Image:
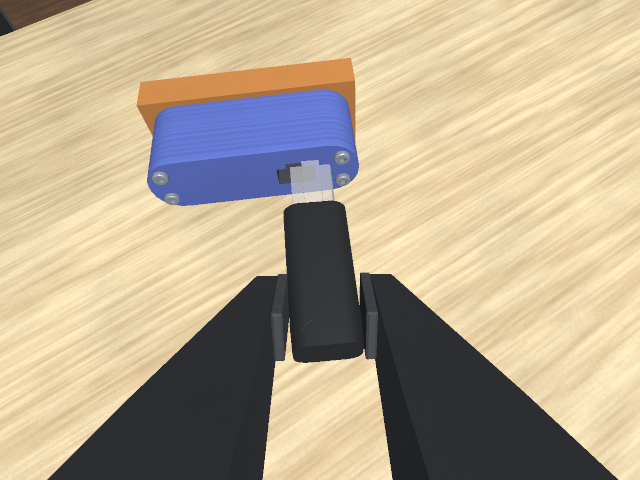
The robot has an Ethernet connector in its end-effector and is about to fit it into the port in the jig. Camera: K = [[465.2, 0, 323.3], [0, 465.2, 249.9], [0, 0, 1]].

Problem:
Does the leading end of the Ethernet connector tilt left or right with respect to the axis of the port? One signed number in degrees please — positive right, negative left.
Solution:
0
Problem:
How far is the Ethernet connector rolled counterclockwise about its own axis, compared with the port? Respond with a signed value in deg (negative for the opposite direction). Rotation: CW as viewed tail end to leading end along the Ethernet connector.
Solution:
-3
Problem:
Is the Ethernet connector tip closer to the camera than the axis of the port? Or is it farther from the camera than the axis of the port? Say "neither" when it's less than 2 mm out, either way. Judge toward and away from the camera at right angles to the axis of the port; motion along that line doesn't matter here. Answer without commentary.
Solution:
closer
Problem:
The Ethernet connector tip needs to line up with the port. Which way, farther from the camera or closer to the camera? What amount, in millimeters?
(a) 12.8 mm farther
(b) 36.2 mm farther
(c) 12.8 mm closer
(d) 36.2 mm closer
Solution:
a
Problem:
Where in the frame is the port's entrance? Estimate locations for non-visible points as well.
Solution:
(296,175)
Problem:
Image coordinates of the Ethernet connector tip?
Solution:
(310,172)
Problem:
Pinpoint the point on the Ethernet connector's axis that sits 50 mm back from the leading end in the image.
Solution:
(326,332)
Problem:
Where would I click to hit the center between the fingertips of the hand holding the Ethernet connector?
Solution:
(324,294)
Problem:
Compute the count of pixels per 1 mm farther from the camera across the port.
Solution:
2.0
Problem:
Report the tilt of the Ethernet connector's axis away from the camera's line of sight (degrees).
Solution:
50°
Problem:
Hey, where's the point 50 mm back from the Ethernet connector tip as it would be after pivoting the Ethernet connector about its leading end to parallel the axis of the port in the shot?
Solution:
(326,332)
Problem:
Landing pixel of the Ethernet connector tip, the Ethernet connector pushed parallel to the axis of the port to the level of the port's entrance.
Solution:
(307,146)
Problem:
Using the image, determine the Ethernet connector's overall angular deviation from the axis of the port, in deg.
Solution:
0°
